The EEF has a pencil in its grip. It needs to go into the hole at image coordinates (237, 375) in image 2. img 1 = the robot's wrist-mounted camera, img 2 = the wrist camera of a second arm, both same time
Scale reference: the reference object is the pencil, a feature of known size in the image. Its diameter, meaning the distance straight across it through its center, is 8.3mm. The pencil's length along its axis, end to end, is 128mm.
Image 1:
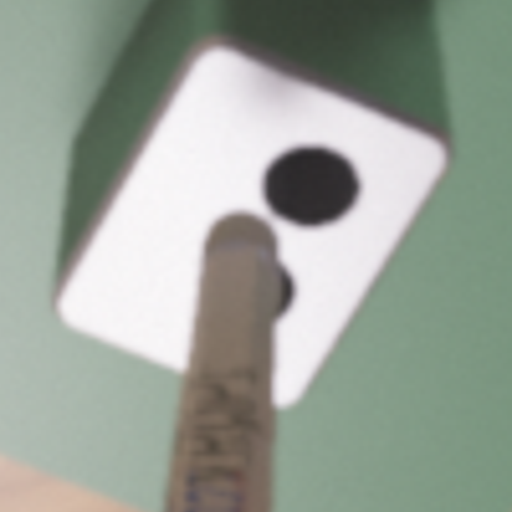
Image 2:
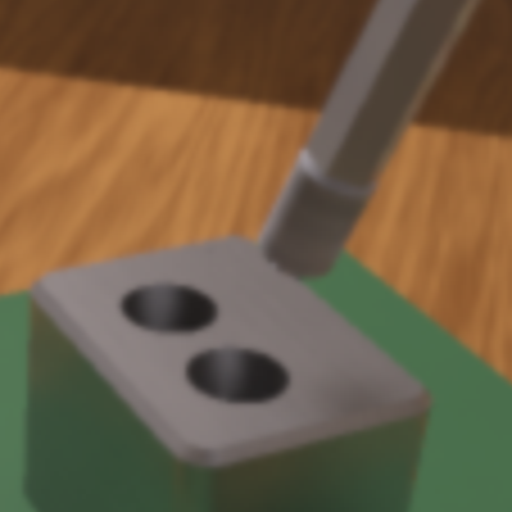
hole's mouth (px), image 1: [310, 186]
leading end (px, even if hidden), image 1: [241, 244]
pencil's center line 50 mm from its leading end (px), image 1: [224, 437]
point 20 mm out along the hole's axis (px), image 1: [314, 304]
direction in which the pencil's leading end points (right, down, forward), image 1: [0.04, -0.09, 1.00]
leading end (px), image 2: [292, 258]
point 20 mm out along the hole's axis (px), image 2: [258, 204]
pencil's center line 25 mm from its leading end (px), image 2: [398, 58]
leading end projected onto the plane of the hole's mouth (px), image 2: [279, 350]
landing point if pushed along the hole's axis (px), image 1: [242, 180]

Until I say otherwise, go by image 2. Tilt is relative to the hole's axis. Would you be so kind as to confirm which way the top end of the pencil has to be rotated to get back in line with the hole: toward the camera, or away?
Away

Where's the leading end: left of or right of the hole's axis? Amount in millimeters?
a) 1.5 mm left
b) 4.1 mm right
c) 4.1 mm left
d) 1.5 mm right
b

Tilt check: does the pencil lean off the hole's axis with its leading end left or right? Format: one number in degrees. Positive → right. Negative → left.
-16.5

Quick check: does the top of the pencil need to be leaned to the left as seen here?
Yes.

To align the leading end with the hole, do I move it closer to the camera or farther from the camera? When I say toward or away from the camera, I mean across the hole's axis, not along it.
closer

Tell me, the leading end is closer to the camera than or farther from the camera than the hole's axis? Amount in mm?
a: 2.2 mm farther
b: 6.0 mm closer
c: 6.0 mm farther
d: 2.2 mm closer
c
